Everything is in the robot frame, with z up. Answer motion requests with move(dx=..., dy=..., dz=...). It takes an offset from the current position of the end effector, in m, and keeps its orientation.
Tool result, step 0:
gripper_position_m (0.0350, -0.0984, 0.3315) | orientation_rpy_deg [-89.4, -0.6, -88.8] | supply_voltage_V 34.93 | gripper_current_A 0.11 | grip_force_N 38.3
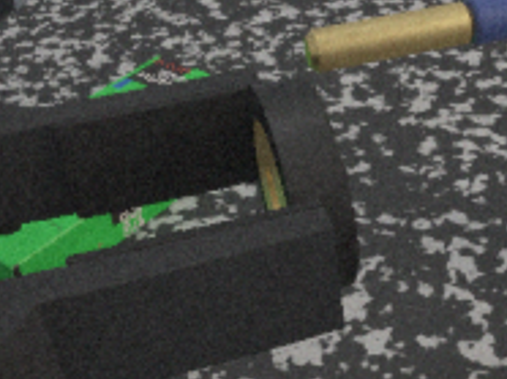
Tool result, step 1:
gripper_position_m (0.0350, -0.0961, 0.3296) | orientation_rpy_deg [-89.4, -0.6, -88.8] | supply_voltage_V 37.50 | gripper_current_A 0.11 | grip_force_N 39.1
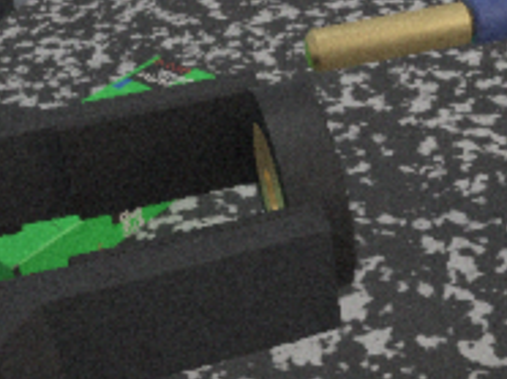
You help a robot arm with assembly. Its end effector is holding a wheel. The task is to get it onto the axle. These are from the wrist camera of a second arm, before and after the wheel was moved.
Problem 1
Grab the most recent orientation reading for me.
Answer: [-89.4, -0.6, -88.8]
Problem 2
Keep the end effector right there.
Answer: move(dx=0.0000, dy=0.0000, dz=0.0000)
